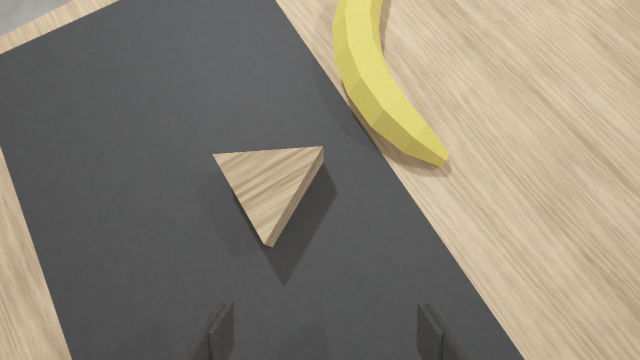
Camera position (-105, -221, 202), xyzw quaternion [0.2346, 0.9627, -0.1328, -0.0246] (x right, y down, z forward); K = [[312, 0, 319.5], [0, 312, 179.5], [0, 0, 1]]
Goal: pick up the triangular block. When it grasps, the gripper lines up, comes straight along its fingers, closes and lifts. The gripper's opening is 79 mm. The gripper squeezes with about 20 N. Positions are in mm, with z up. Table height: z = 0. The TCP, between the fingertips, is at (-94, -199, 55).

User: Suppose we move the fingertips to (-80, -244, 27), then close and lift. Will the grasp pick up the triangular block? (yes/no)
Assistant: no

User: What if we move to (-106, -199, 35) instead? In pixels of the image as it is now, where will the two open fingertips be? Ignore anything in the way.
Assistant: (267, 304) and (425, 305)
